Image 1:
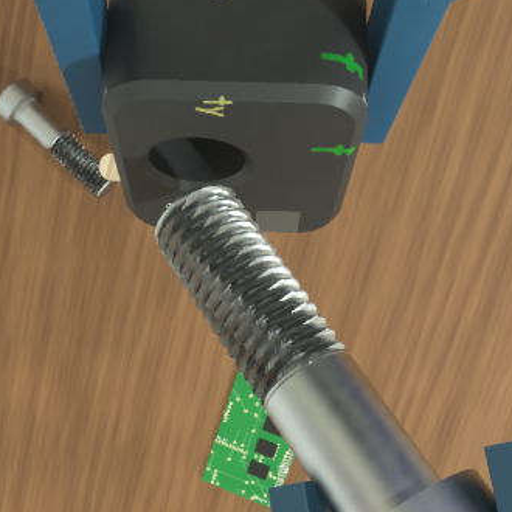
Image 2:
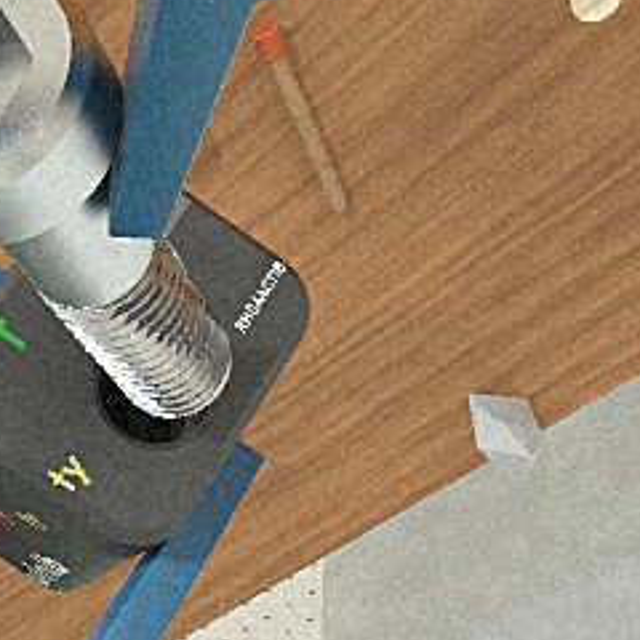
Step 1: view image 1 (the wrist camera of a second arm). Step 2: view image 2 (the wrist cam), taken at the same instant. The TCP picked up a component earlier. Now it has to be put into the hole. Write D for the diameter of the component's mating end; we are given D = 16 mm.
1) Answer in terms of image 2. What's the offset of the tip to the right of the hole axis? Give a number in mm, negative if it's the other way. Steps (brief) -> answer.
Tip at [177, 366], hole at [157, 385]
Gap along the axis ≈ 9.4 mm
Pushed straight in, it lands at [158, 384]
Its miss has a component of 1.3 px to the right
Scale that way ≈ 6.72 px/mm
Offset = 1.3 / 6.72 = 0.2 mm
Final answer: 0.2
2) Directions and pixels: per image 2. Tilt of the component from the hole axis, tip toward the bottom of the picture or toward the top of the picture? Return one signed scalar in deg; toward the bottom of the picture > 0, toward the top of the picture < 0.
7
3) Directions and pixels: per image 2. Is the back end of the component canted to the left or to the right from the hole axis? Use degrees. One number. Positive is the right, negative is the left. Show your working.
Tip at [177, 366]
50 mm back along its center line: [46, 187]
If it were straight, that would be at [316, 232]
The difference has a component of 247.0 px to the left
At about 9.15 px/mm, that's 247.0 / 9.15 = 27.0 mm
Its back end leans asin(27.0 / 50) = 33° that way, so its tip points to the right
Final answer: -33
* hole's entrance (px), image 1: [196, 166]
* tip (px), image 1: [194, 217]
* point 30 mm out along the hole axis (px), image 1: [189, 334]
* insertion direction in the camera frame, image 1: [0.03, -0.97, 0.25]
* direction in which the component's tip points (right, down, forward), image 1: [-0.50, -0.77, 0.39]
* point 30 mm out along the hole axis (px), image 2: [224, 320]
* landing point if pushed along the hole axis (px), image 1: [196, 166]
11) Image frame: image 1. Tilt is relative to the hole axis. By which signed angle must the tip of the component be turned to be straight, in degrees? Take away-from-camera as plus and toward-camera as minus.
-15°
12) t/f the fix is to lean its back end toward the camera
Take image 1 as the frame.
false
